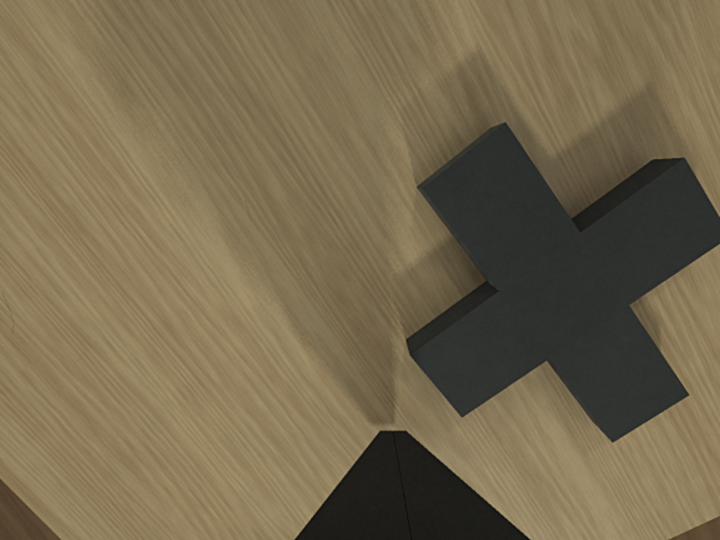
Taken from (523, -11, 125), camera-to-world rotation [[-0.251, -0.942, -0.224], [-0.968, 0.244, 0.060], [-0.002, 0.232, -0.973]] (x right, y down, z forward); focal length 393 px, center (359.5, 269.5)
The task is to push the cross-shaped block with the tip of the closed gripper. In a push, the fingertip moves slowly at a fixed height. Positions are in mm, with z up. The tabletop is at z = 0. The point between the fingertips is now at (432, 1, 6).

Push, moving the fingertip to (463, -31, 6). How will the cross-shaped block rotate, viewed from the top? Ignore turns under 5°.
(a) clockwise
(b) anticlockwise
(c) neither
a

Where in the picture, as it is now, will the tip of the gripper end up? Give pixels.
(463, 345)

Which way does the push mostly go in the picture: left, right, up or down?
up

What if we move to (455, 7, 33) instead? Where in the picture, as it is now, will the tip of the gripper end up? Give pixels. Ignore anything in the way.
(358, 444)

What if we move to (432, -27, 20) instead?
(484, 455)
